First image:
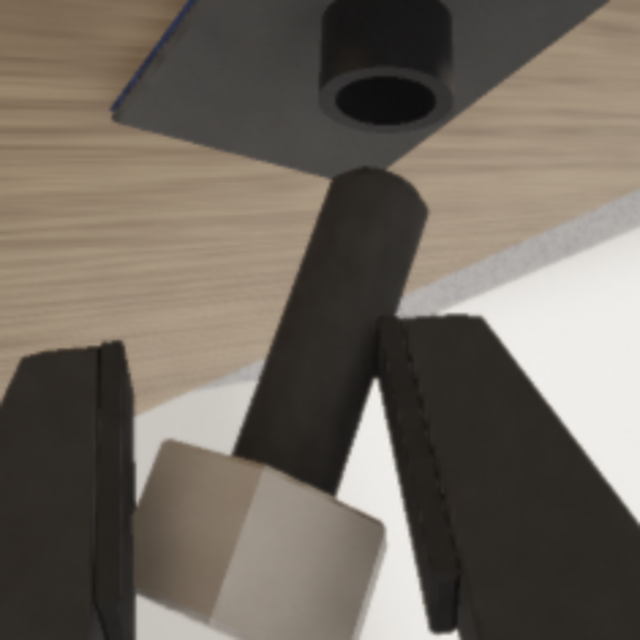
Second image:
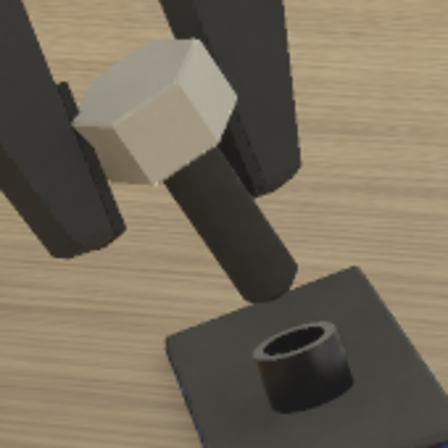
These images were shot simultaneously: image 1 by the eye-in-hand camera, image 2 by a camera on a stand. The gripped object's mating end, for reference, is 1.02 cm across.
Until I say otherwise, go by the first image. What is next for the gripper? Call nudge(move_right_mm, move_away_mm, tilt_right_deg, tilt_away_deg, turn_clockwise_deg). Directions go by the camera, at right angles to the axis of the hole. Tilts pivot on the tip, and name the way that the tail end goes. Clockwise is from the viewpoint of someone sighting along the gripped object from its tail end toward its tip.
nudge(0.0, 0.0, 17, -3, 0)
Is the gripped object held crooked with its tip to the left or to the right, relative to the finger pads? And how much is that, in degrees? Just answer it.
Right, 26°
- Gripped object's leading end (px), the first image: (384, 183)
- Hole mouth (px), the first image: (385, 101)
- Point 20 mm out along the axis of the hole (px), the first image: (383, 282)
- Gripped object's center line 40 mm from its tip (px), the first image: (246, 581)
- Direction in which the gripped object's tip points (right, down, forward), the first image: [0.38, -0.85, 0.38]
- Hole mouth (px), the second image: (293, 340)
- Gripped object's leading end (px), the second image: (275, 288)
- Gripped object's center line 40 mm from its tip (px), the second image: (147, 102)
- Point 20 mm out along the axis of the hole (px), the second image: (254, 230)
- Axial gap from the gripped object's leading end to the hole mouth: 0.95 cm
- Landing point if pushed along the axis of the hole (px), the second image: (293, 340)
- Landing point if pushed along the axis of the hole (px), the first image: (385, 101)
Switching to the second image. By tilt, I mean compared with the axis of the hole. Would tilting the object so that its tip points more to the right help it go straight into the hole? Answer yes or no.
no
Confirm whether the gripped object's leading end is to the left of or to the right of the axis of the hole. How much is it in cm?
0.00 cm
